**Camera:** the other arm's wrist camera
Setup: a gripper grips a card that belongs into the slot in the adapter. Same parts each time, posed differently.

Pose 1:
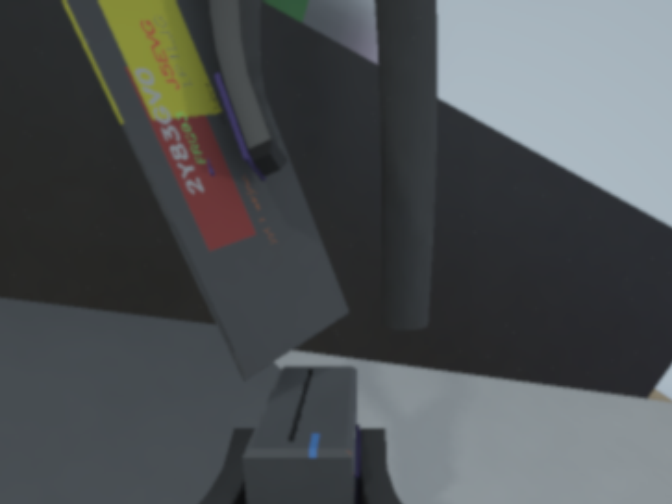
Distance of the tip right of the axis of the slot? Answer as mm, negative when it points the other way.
0.9
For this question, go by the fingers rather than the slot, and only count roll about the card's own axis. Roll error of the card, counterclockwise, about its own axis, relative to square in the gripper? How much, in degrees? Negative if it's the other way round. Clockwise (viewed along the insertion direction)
-28
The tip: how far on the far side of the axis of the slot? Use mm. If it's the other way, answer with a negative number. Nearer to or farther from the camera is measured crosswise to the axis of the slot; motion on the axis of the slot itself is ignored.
13.7
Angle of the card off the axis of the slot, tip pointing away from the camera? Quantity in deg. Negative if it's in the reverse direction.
-6

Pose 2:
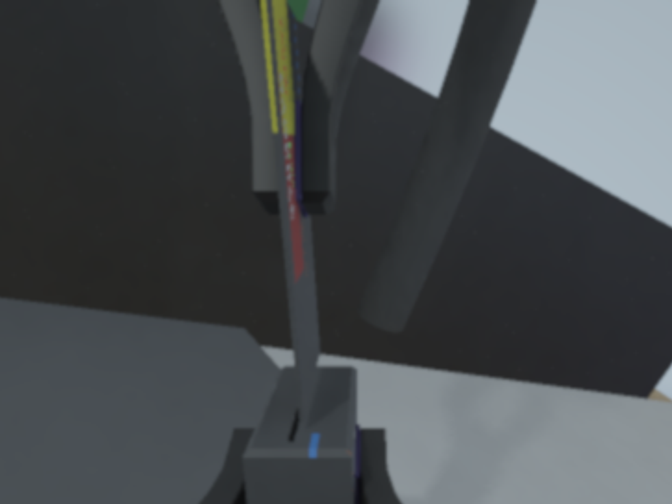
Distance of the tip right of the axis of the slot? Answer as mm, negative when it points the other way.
2.7
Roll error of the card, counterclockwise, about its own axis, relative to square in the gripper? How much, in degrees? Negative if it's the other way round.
1
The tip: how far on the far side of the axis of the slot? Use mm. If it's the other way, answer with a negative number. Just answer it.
4.8
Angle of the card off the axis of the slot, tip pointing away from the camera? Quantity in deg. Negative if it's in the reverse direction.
1

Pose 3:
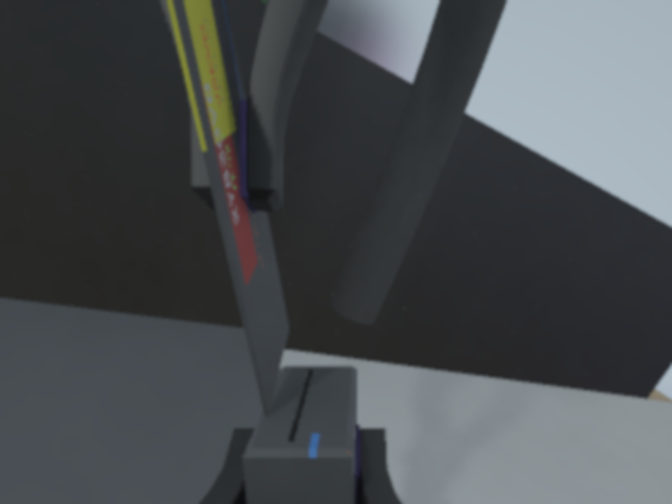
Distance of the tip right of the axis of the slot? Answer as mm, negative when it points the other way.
-6.0
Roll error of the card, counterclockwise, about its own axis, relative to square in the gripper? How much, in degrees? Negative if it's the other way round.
1
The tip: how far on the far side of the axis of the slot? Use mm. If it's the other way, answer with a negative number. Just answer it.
15.2
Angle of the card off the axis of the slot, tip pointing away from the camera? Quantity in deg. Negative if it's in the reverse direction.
8

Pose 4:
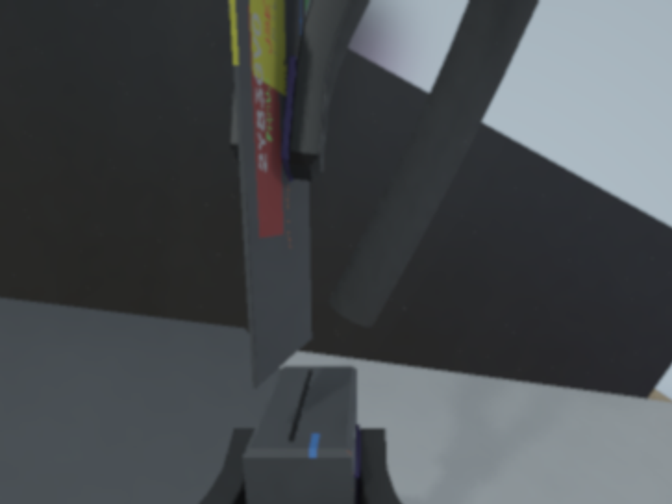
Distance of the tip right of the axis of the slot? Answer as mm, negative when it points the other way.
-3.5
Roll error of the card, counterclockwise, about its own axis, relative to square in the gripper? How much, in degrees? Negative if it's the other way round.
-8
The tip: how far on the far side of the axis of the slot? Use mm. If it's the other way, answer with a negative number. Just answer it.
-0.7
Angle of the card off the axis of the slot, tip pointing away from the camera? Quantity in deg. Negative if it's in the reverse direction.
-3

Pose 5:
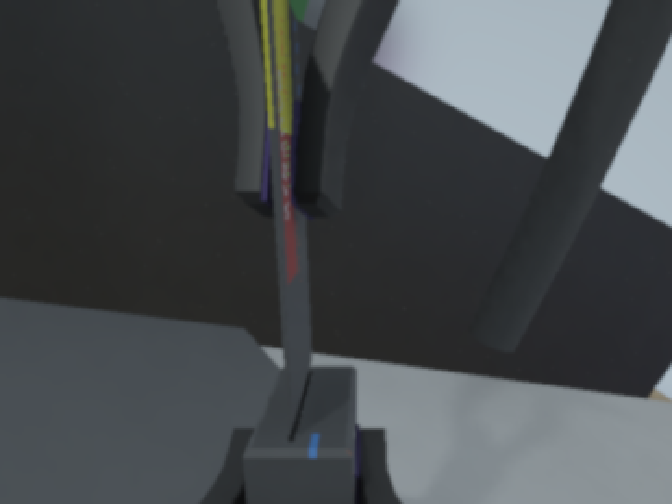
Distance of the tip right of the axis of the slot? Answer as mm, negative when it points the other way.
0.0
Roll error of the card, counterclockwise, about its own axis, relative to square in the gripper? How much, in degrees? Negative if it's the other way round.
16
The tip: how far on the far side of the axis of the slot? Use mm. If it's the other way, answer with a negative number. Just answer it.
0.1
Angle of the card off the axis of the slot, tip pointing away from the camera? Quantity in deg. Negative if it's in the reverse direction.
0
